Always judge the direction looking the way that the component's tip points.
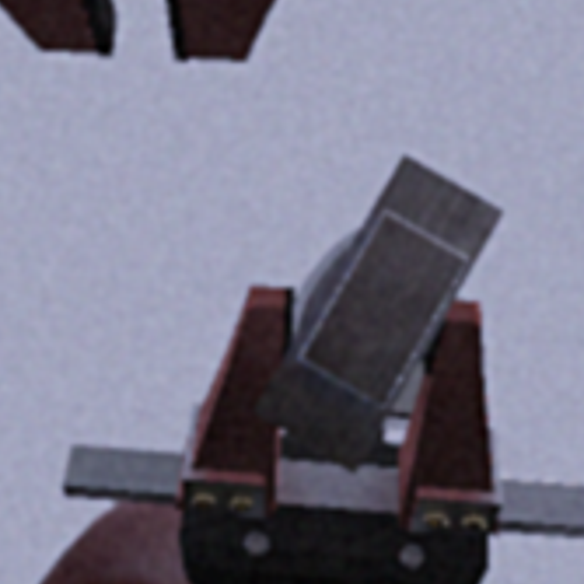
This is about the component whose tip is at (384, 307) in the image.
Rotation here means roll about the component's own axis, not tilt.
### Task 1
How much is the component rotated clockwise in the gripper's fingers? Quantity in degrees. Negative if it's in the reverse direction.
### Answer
-27
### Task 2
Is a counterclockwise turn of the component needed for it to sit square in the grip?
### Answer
No
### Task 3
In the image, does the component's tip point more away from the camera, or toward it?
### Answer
Toward
